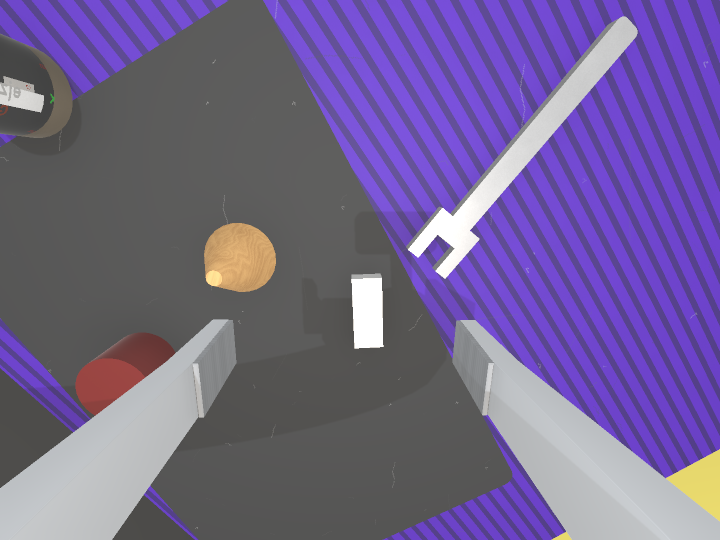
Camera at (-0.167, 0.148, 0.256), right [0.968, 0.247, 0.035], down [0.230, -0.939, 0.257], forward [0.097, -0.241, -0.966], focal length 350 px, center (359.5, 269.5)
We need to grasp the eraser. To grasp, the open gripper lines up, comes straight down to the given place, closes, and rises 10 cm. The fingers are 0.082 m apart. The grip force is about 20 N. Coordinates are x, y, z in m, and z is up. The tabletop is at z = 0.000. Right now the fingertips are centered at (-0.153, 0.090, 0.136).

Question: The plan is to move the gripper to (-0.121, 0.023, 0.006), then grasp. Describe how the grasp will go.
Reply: It's held firmly, and lifts cleanly.
